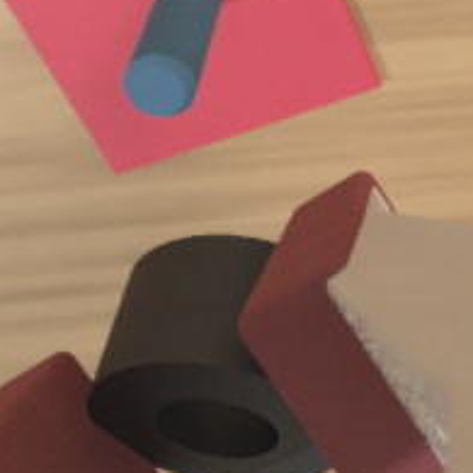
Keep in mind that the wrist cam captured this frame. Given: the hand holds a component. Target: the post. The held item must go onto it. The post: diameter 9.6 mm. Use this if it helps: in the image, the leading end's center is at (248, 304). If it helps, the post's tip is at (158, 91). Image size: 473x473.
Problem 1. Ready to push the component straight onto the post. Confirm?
No. Swing the component's tail end 3 deg to the right and 17 deg nearer to the camera, pivoting on its leading end. Move the component 16.0 mm to the left and 1.3 mm nearer to the camera. Then guide it straight on.
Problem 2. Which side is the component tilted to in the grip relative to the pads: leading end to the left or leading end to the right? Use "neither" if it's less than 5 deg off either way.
Right
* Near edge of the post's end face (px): (163, 68)
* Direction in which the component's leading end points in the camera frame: [0.08, -0.75, 0.66]
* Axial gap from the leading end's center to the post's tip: 36.4 mm
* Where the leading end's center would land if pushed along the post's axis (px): (275, 128)
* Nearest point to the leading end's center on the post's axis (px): (98, 264)
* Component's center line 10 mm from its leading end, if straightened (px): (238, 371)
